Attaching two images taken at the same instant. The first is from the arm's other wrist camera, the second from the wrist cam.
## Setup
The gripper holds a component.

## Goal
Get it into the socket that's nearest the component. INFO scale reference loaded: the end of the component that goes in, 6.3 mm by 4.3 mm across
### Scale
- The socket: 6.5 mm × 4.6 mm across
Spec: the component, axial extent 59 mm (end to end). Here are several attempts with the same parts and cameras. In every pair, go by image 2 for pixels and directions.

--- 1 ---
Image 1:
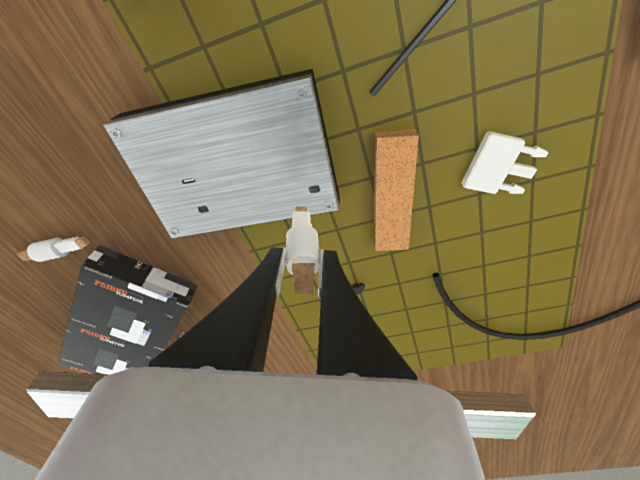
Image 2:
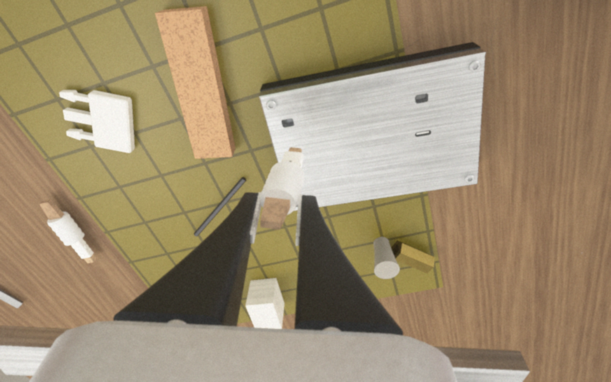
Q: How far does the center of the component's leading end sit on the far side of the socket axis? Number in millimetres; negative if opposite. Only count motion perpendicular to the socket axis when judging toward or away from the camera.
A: +2
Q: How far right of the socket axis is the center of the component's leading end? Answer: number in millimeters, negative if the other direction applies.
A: +6
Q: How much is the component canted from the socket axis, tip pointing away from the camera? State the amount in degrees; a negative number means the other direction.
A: +1
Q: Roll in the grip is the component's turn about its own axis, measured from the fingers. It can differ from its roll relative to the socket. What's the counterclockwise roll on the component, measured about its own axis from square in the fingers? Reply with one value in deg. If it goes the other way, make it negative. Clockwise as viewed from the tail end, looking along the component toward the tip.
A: 0
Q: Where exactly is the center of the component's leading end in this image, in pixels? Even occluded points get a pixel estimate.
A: (295, 151)
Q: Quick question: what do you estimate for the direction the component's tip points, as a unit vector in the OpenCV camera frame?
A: [0.13, -0.53, 0.84]
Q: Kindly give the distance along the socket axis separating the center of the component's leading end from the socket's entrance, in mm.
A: 27 mm

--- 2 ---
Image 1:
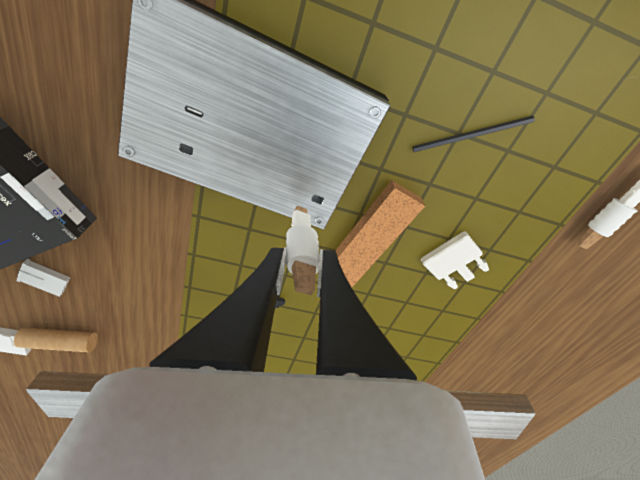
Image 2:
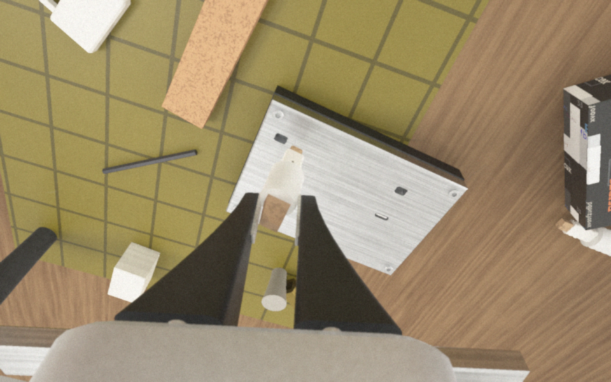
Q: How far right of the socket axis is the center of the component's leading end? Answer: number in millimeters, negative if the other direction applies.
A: +9
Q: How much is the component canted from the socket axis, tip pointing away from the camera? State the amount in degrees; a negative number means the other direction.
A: +1
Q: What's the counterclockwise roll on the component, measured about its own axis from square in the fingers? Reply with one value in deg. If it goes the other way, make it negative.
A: -23
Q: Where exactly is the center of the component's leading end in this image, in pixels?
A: (295, 150)
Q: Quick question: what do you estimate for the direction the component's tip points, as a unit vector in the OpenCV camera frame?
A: [0.14, -0.53, 0.83]
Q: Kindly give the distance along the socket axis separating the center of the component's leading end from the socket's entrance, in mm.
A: 11 mm

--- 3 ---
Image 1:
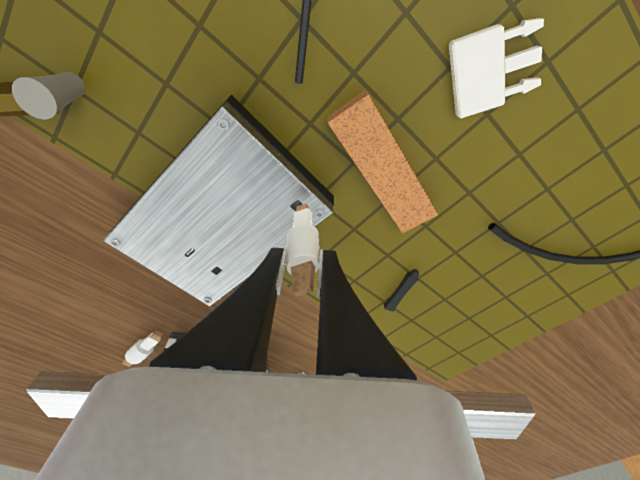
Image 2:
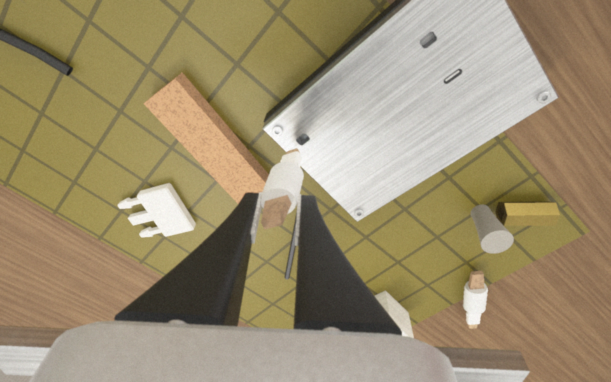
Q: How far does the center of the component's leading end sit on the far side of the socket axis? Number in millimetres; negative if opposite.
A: +4
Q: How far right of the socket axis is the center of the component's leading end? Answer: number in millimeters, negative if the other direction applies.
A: -4
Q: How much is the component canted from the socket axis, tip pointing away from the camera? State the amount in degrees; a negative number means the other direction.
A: +3
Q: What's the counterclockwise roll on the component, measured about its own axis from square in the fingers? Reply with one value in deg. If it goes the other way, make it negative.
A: +24
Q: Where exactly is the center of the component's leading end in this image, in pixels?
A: (293, 152)
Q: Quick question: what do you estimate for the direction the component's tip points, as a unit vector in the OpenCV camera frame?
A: [0.11, -0.51, 0.86]
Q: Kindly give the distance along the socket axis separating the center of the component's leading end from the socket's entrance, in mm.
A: 8 mm

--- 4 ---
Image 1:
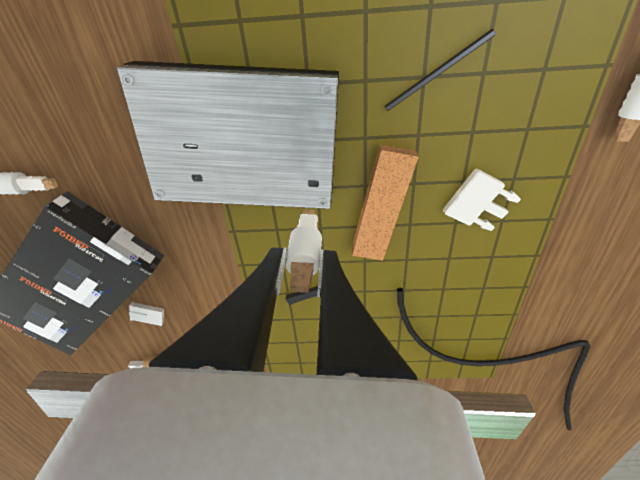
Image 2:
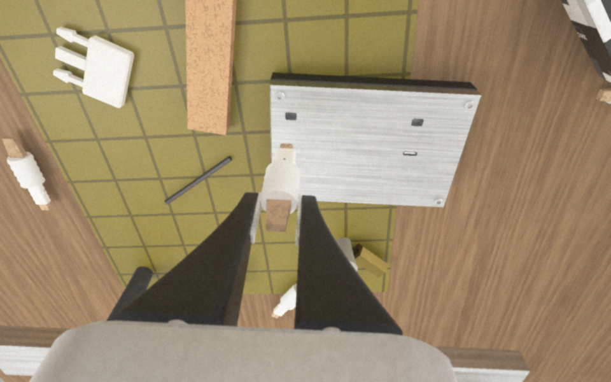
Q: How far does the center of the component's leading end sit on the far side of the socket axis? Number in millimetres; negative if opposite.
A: 0
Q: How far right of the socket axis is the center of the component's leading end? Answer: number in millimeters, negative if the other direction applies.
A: 0
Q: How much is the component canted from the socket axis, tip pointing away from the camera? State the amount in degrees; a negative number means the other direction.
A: 0
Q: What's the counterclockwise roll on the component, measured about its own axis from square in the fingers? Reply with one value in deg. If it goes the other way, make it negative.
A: 0
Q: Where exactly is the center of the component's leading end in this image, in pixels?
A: (286, 147)
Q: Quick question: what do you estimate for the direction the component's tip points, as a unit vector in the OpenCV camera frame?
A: [0.03, -0.58, 0.81]
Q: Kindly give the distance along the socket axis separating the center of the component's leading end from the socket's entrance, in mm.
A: 35 mm

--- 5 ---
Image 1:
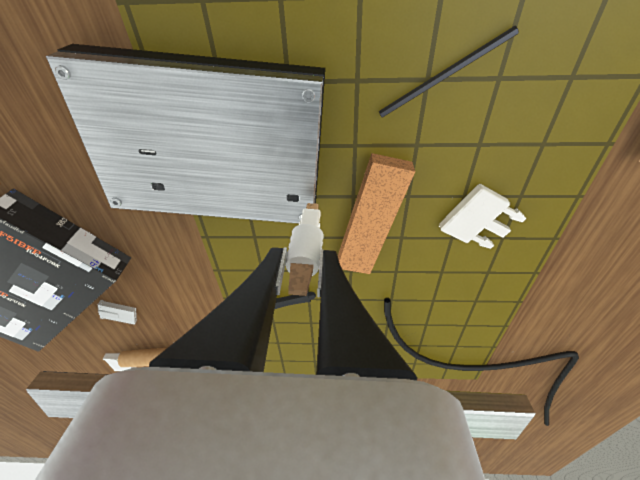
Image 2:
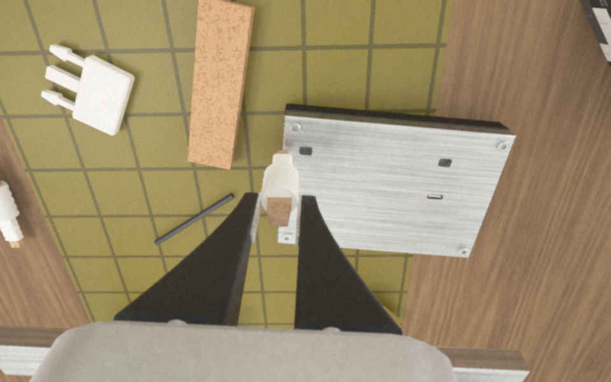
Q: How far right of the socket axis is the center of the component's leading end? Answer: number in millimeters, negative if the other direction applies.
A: -11
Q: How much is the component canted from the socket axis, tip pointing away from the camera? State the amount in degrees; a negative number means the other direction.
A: 0
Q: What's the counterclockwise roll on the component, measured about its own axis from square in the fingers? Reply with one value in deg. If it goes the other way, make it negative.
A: 0
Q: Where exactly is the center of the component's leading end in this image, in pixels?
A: (283, 154)
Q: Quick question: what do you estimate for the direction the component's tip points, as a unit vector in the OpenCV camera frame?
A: [-0.02, -0.49, 0.87]
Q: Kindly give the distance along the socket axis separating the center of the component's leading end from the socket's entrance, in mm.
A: 6 mm
